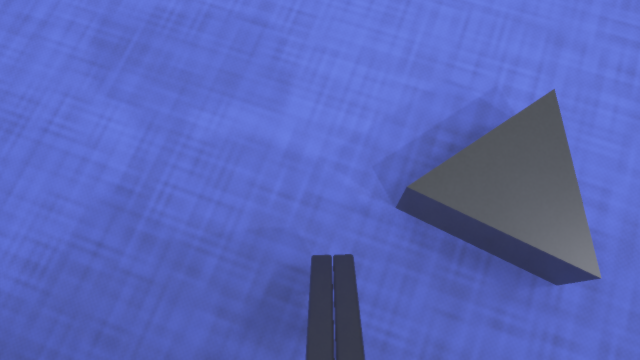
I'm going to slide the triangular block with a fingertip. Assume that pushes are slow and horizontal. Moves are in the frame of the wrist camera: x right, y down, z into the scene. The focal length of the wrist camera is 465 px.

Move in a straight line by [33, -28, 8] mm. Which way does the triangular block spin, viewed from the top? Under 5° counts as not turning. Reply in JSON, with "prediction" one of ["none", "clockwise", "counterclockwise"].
{"prediction": "clockwise"}

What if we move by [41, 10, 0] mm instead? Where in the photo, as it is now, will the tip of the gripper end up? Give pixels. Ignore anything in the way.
[503, 320]

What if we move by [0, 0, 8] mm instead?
[332, 272]
